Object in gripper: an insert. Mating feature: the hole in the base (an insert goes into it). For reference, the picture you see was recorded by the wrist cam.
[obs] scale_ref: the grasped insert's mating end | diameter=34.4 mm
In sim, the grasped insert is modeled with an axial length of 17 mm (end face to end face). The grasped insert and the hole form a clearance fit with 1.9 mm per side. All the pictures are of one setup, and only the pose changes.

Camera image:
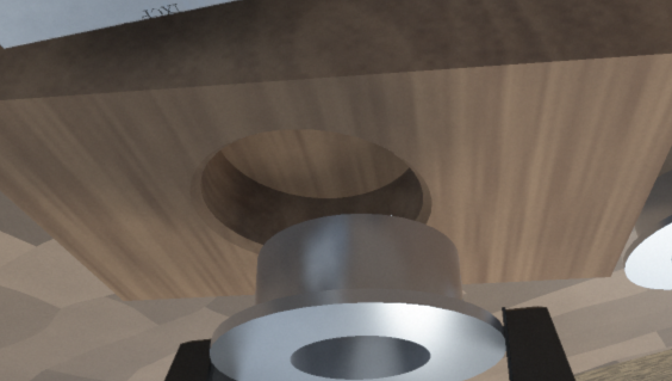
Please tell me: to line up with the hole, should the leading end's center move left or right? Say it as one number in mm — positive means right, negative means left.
-8
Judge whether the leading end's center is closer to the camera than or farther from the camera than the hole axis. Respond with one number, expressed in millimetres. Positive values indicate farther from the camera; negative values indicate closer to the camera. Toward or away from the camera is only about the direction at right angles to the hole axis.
4
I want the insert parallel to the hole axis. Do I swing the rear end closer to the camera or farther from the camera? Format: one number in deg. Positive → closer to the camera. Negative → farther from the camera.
2
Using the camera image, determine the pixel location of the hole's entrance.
(313, 208)
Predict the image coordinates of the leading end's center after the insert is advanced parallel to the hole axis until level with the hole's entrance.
(360, 221)
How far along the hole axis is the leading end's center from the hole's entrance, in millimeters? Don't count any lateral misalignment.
9 mm

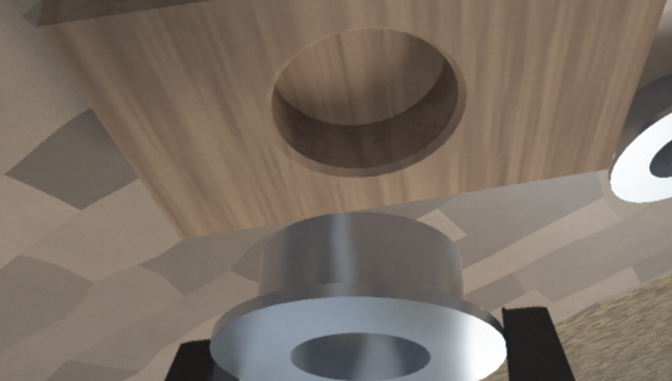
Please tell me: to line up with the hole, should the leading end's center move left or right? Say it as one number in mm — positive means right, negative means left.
5
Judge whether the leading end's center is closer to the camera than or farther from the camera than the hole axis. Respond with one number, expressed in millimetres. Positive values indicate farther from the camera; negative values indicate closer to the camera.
1
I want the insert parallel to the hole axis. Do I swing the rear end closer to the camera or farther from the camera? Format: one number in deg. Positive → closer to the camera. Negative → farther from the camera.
2
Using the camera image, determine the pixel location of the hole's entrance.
(367, 112)
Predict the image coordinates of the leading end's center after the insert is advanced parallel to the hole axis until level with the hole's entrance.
(341, 119)
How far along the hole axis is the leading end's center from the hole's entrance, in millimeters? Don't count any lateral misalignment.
35 mm

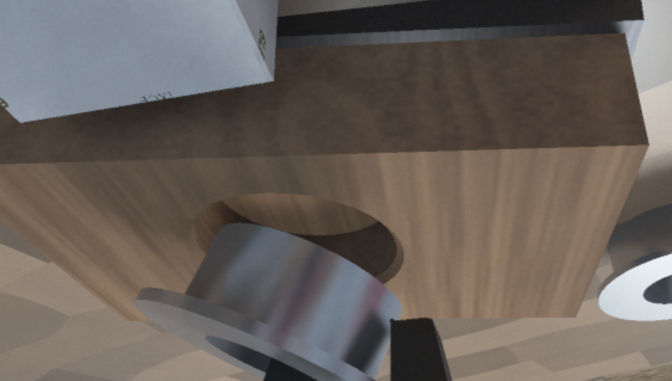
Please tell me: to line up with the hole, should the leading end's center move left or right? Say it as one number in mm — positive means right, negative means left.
-3
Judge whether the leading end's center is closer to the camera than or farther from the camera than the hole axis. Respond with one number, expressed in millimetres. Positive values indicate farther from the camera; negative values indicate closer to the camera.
-7
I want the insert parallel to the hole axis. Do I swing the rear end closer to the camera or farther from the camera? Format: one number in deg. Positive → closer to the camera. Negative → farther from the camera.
10
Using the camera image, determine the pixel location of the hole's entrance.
(296, 253)
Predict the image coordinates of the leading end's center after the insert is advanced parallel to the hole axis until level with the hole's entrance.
(315, 236)
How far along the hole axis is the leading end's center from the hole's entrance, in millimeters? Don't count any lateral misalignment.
8 mm

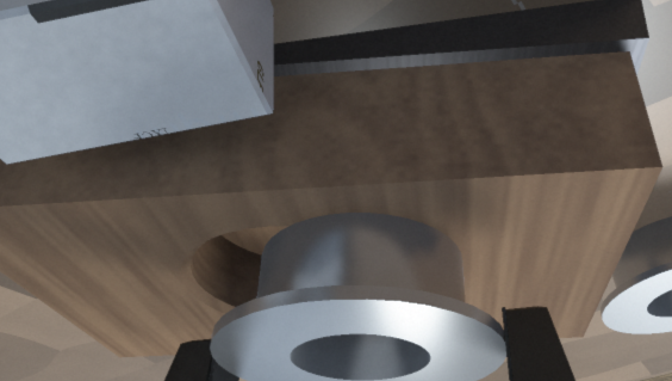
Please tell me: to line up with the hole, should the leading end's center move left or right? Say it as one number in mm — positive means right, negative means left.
-11
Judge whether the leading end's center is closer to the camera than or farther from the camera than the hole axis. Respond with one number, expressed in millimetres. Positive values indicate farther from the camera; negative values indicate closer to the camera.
-10
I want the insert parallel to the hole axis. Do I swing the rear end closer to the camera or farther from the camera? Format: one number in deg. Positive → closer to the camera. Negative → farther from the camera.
1
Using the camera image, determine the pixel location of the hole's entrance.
(297, 285)
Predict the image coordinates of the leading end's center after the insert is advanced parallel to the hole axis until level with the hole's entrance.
(363, 263)
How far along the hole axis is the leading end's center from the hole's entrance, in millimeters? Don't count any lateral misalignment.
0 mm

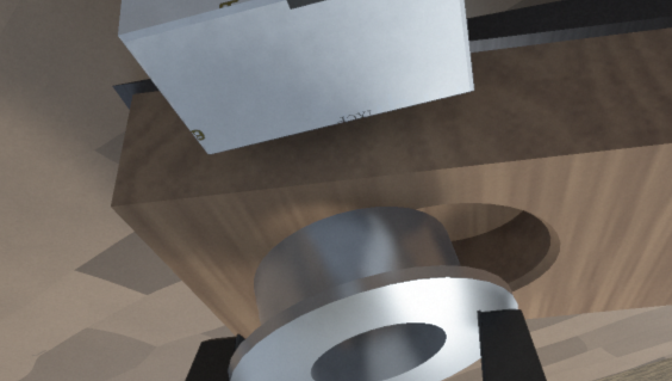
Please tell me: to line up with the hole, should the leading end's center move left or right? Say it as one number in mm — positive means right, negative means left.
17
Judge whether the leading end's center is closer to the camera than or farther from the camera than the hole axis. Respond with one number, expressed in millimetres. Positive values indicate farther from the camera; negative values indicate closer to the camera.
-8
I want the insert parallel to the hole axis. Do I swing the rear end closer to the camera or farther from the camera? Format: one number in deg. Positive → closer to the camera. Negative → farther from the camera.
-2
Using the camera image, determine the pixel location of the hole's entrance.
(449, 263)
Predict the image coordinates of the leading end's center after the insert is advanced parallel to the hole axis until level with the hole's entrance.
(353, 248)
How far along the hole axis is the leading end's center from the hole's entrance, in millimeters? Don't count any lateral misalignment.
4 mm

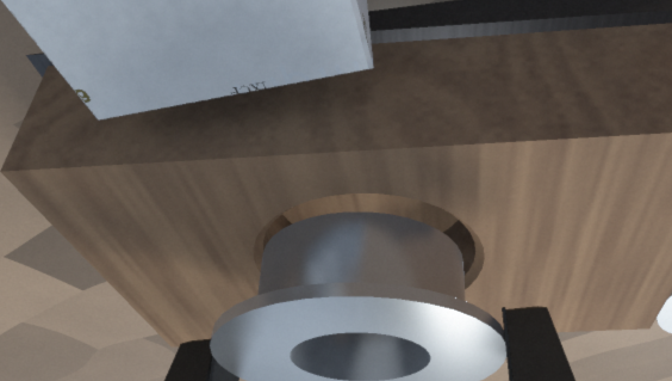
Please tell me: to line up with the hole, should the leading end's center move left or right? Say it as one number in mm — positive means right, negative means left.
1
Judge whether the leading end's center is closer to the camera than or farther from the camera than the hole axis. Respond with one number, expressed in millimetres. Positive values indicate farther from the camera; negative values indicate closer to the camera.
-3
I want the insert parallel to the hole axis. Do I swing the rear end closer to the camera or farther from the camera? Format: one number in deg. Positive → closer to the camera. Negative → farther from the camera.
3
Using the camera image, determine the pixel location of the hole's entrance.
(369, 263)
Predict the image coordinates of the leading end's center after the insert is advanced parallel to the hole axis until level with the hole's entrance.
(364, 253)
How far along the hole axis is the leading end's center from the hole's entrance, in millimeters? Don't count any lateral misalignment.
3 mm

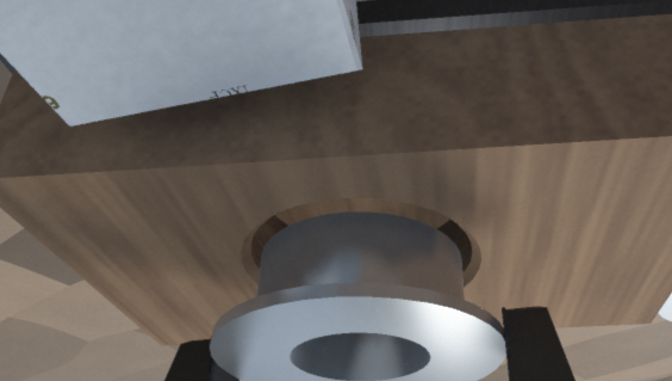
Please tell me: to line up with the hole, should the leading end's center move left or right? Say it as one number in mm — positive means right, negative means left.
0
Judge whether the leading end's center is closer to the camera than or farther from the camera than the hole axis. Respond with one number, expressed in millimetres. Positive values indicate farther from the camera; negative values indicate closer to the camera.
0
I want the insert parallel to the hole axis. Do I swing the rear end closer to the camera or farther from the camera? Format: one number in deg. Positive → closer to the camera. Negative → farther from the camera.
0
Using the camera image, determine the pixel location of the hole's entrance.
(362, 265)
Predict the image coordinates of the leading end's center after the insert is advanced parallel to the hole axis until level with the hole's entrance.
(362, 265)
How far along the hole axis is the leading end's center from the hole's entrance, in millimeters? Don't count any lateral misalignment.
0 mm

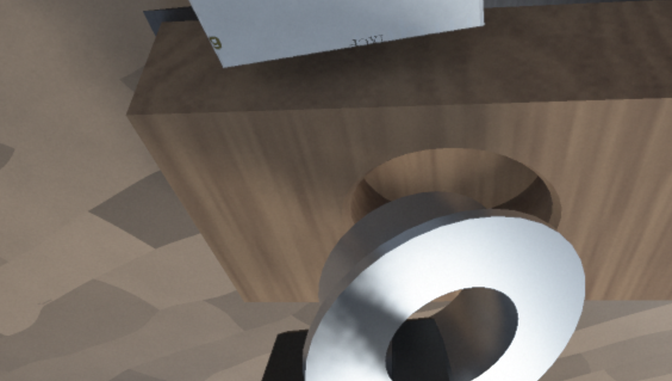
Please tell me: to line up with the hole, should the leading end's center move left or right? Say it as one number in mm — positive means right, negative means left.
6
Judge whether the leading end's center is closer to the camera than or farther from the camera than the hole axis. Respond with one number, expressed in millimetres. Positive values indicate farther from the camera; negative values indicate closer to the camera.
-3
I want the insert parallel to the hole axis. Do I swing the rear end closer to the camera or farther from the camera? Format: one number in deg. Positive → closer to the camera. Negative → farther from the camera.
-19
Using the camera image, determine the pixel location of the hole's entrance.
(450, 221)
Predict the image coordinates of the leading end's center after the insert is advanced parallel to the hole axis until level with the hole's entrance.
(416, 212)
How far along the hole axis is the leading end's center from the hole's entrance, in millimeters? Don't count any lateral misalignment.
14 mm
